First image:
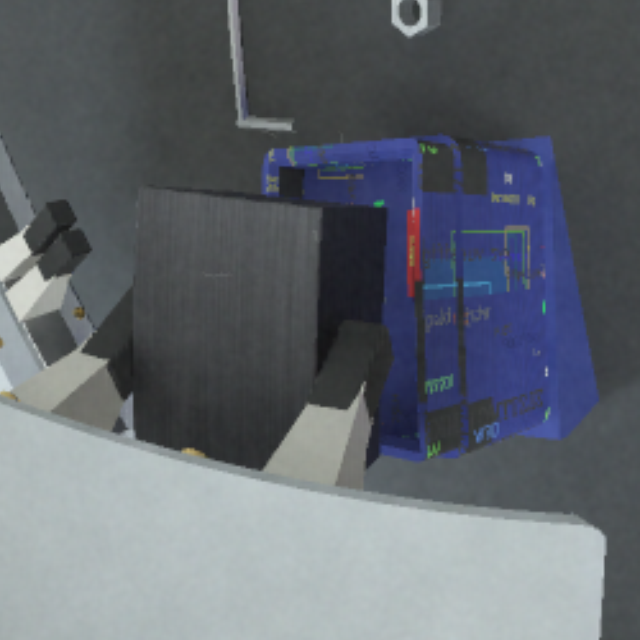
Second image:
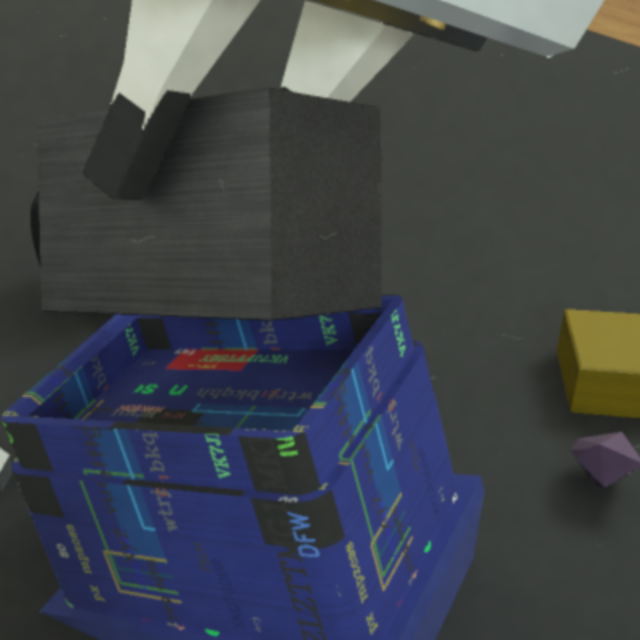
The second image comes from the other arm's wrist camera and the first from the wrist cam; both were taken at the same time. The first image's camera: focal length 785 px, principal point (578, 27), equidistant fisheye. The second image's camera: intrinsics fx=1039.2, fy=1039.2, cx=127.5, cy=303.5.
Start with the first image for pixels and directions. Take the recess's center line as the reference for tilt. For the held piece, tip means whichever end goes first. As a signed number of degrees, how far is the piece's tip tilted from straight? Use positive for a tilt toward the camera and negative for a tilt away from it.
-24.1°
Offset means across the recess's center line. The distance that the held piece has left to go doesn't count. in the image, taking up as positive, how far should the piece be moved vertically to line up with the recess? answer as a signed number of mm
+6 mm
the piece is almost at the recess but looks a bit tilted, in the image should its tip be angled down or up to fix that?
its tip should be angled down.
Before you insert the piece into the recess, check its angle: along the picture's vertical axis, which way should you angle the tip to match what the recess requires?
Down
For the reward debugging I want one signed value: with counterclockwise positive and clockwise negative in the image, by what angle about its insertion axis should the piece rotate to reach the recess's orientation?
5.1°
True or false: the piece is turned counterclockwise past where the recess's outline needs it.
False
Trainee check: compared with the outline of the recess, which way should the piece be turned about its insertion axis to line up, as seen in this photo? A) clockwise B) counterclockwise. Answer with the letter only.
B
